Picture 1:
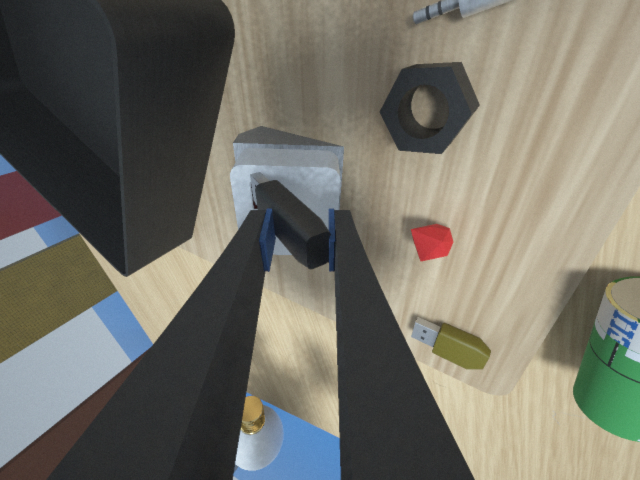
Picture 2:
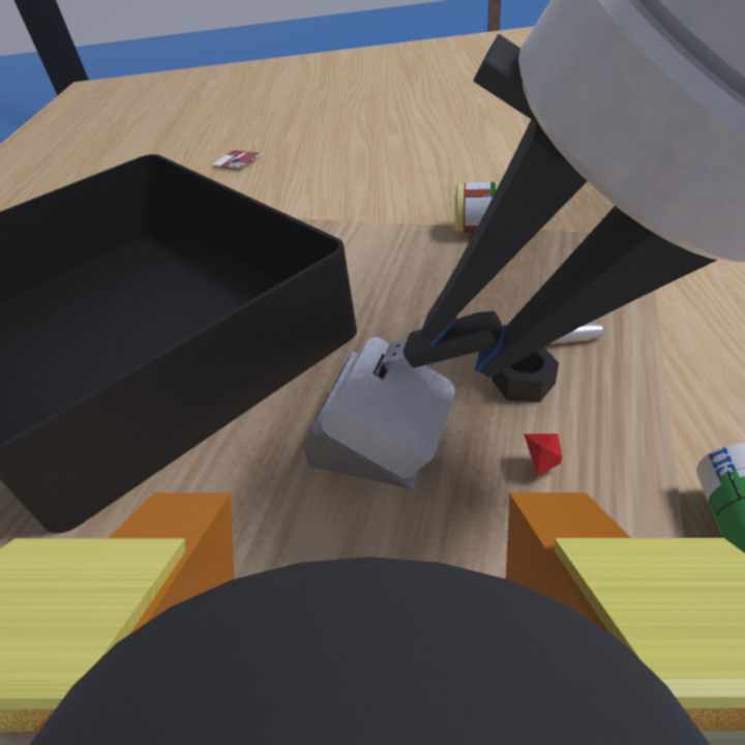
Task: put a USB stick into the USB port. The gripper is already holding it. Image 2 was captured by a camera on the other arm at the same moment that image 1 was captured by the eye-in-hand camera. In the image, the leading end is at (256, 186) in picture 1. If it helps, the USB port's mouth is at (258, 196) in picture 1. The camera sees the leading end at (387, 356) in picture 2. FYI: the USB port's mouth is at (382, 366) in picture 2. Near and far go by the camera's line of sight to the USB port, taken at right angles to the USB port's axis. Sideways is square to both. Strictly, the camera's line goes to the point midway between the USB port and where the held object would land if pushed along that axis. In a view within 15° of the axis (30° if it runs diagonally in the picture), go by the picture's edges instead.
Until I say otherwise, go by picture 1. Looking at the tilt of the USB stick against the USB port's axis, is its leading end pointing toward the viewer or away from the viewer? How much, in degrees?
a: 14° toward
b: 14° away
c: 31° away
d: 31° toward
b
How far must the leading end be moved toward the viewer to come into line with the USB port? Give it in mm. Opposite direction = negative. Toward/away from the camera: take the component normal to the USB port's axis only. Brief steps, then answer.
Picture 1: leading end at (256, 186), USB port at (258, 196)
Picture 2: leading end at (387, 356), USB port at (382, 366)
Let g be the gap along the axis, d the offset away from picture 1's camera, and s the offset to the right in picture 1
s ≈ -1.8 mm
In picture 1 it looks -3.6 mm out along the axis: 0.51 g + 0.86 d + 0.01 s = -3.6
In picture 2 it looks 4.6 mm out along the axis: 0.69 g - 0.71 d - 0.15 s = 4.6
Solving: g = 1.2 mm, d = -4.9 mm
Answer: -4.9
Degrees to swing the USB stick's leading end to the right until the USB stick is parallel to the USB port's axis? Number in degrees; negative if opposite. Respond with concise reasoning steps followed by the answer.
Leading end at (256, 186)
30 mm back along its center line: (289, 220)
If it were straight, that would be at (241, 228)
The difference has a component of 42.8 px to the right
At about 3.03 px/mm, that's 42.8 / 3.03 = 14.1 mm
Its tail end leans asin(14.1 / 30) = 28° that way, so its leading end points to the left
Answer: 28
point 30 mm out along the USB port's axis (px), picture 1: (243, 239)
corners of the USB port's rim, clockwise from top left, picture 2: (382, 353), (392, 359), (383, 379), (372, 373)
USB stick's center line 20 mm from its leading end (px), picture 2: (428, 345)
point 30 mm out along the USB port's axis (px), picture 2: (416, 323)
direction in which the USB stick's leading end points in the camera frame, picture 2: [-0.80, 0.21, 0.56]
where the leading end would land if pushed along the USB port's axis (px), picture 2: (386, 358)
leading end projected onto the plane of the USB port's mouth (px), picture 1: (257, 185)
